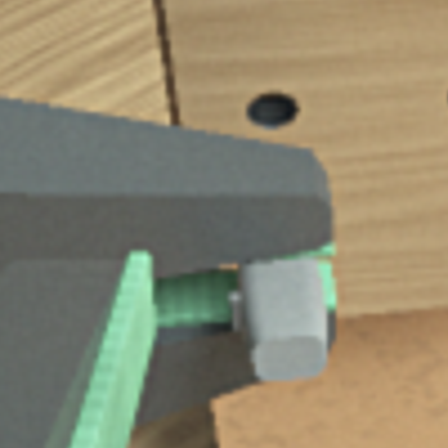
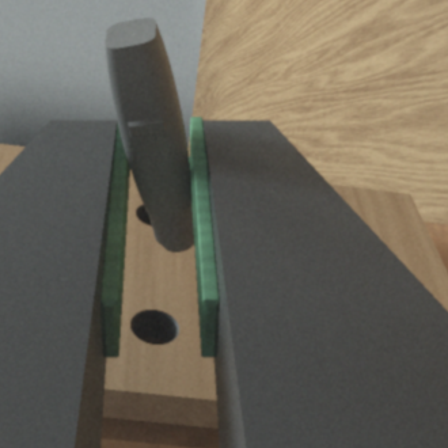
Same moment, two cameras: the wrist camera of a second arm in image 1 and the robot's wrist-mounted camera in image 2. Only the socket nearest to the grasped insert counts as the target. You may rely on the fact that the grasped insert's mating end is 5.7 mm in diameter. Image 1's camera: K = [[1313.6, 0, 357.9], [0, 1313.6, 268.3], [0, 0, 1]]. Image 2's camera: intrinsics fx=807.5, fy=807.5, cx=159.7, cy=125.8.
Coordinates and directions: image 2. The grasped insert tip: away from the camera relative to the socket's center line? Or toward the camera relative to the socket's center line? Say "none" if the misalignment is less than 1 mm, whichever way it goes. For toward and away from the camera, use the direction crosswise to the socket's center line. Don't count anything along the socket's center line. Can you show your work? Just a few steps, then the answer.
Image 2: tip at (179, 242), socket at (154, 326)
Image 1: tip at (269, 214), socket at (272, 111)
Let g be the gap along the axis, d the offset away from image 2's camera, and s the offset to the right in image 2
s ≈ 1.1 mm
In image 2 it looks 10.5 mm out along the axis: 0.73 g + 0.68 d = 10.5
In image 1 it looks -1.7 mm across the axis (right is positive): 0.99 d - 0.17 s = -1.7
Solving: g = 15.8 mm, d = -1.5 mm
=> Toward

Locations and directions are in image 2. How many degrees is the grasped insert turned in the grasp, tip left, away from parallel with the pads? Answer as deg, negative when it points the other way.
-11

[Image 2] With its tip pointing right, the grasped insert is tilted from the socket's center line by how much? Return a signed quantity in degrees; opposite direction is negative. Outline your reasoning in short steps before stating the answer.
Tip at (179, 242)
20 mm back along its center line: (146, 99)
If it were straight, that would be at (207, 99)
The difference has a component of 59.7 px left
At about 9.0 px/mm, that's 59.7 / 9.0 = 6.6 mm
Its tail end leans asin(6.6 / 20) = 19° that way, so its tip points right
=> 19
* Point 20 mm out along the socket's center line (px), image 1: (286, 236)
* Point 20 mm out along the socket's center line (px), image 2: (177, 205)
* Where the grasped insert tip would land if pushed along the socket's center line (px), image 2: (161, 336)
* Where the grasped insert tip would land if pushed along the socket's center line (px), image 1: (259, 117)

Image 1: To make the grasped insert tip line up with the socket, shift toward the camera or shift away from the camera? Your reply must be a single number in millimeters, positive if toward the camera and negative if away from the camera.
0.9

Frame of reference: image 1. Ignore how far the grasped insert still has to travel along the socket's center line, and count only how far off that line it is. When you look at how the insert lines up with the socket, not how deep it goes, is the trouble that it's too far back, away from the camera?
Yes
